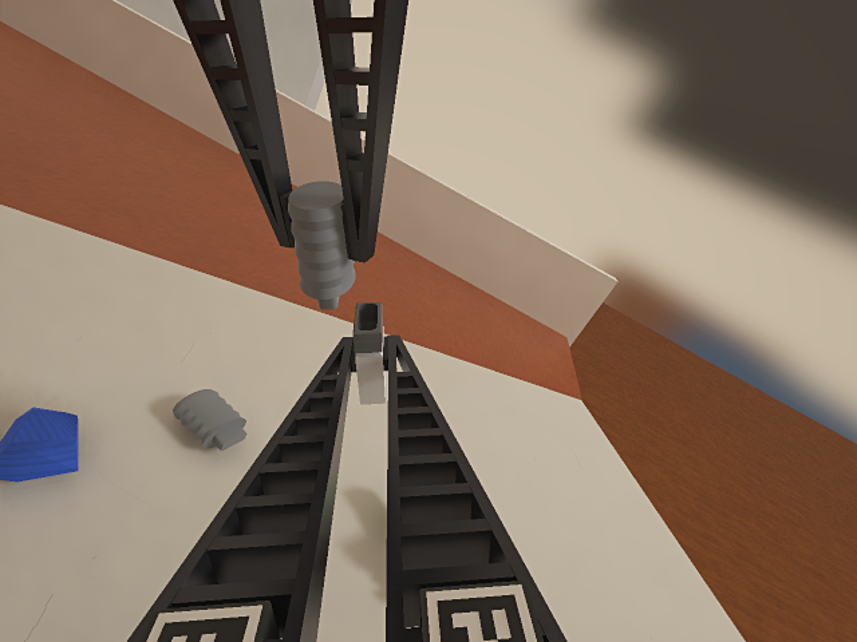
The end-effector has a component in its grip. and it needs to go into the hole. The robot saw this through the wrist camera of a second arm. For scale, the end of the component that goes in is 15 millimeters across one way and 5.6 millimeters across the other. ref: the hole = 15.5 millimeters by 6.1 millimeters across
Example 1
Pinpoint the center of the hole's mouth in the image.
(368, 316)
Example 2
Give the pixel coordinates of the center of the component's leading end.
(330, 297)
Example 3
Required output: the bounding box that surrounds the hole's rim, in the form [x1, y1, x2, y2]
[357, 303, 377, 330]
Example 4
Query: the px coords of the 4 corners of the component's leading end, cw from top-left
(324, 285), (341, 285), (337, 309), (318, 310)
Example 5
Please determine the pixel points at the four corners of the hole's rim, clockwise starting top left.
(359, 304), (377, 303), (377, 329), (357, 330)
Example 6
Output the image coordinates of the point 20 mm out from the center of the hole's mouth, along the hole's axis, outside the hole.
(363, 260)
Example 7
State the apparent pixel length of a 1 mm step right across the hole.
3.1
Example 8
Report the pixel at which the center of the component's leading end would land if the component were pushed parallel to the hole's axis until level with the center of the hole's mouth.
(333, 318)
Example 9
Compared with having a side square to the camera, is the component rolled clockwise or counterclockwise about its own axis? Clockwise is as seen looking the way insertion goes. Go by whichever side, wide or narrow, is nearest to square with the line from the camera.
clockwise
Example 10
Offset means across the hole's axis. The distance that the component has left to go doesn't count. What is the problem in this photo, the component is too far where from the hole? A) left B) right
A
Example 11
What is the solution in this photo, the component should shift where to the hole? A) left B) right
B
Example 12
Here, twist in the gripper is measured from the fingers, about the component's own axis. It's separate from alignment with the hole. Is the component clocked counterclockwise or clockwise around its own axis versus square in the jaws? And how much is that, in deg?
counterclockwise, 28°
